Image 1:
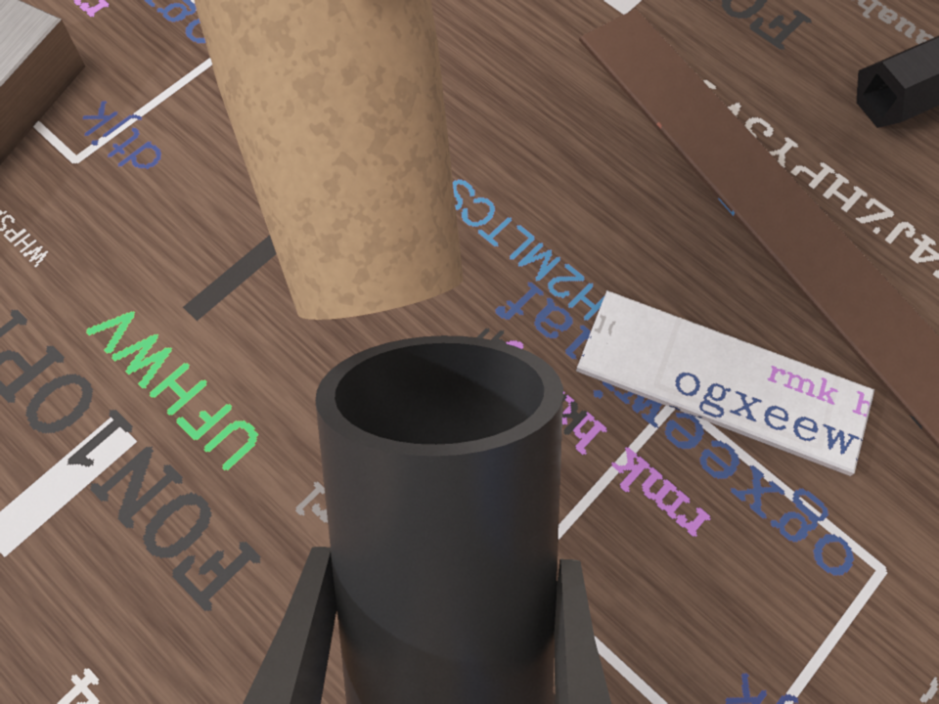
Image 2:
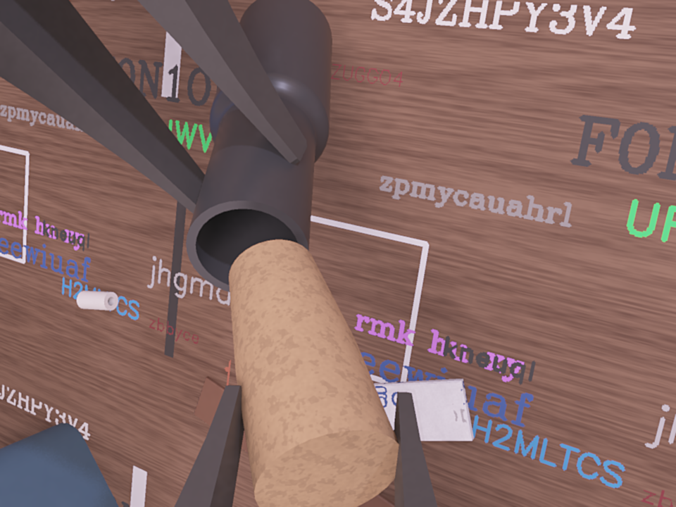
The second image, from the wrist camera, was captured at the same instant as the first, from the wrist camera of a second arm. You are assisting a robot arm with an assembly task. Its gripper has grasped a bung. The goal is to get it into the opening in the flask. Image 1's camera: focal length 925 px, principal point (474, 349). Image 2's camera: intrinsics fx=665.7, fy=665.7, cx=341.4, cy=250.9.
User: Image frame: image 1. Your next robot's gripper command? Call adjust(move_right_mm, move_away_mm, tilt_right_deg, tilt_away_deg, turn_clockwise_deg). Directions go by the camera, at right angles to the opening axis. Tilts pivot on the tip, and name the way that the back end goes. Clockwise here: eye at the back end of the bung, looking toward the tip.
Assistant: adjust(5.3, -2.9, 9, -12, 0)
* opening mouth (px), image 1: (439, 388)
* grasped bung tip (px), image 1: (380, 295)
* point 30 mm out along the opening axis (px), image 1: (429, 78)
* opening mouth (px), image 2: (247, 250)
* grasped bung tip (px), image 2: (272, 274)
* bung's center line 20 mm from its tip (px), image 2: (294, 353)
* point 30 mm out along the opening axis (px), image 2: (227, 365)
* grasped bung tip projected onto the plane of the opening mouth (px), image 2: (276, 244)
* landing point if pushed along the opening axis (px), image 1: (386, 377)
